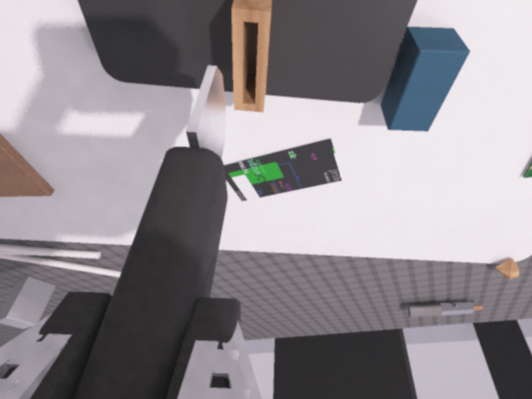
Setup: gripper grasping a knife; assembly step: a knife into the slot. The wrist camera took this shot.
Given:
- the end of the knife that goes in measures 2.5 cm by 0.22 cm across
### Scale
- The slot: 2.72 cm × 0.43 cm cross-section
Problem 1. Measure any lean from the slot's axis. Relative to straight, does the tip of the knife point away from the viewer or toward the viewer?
toward
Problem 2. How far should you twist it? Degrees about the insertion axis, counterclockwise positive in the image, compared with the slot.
-3
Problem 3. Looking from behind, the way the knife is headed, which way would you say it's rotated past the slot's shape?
Counterclockwise.
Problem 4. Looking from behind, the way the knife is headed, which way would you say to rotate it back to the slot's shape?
Clockwise.
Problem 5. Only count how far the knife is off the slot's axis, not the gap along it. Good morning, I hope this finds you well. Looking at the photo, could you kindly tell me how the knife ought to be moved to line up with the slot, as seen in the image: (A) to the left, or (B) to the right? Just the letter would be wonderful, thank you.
B
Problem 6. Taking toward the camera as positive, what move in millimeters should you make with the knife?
2.5 mm
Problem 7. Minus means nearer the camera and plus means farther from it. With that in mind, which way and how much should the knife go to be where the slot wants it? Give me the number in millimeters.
-2.5 mm
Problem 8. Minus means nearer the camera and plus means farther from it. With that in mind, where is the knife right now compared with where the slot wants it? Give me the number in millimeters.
+2.5 mm
